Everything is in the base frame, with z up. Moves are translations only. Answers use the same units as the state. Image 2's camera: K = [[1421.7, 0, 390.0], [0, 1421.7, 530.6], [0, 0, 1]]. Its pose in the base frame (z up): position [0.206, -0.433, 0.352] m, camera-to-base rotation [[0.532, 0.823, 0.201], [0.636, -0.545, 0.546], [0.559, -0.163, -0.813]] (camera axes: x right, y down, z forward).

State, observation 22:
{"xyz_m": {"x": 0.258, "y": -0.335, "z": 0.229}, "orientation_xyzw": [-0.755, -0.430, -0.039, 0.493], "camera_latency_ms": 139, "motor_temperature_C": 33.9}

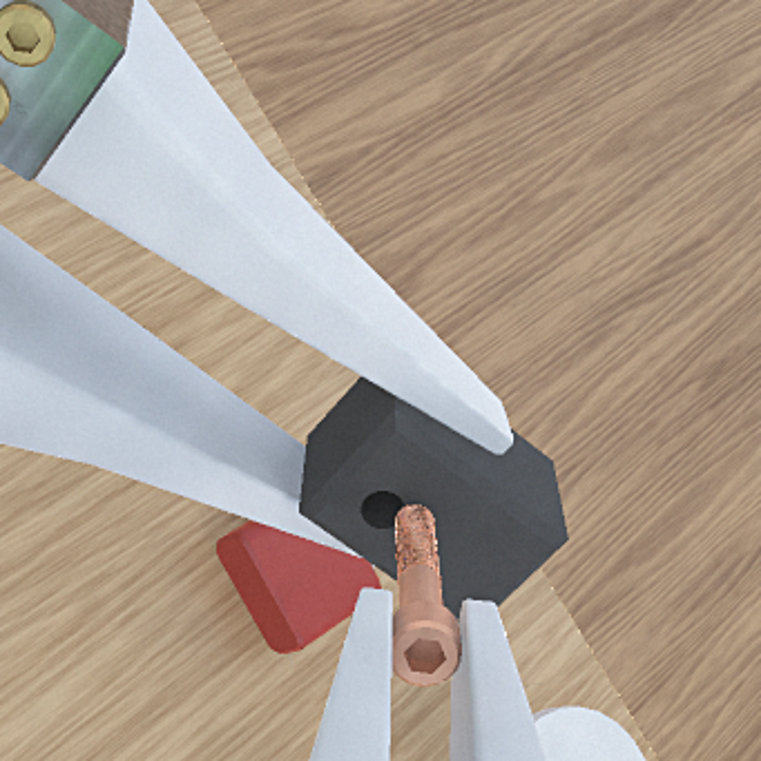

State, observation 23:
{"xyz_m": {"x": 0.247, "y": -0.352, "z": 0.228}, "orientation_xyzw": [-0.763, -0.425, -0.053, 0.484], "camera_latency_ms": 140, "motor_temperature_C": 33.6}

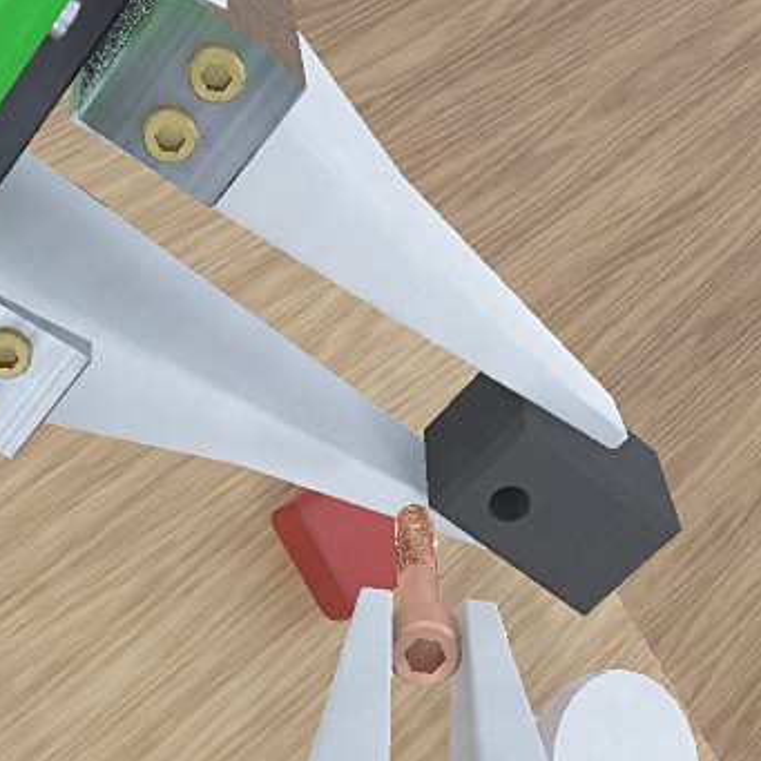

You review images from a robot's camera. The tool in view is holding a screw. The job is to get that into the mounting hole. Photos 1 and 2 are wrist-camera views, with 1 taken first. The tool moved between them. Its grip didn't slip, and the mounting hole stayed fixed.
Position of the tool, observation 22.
{"x": 0.258, "y": -0.335, "z": 0.229}
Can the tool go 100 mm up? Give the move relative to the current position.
{"x": 0.000, "y": 0.000, "z": 0.100}
